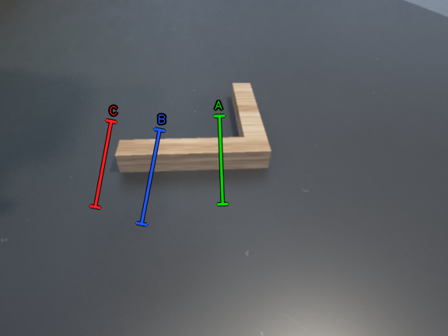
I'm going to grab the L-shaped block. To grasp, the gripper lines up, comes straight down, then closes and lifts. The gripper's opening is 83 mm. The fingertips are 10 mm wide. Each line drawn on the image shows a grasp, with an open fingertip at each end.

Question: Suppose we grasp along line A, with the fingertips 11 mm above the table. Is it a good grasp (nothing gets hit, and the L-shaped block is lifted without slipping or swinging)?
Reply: Yes
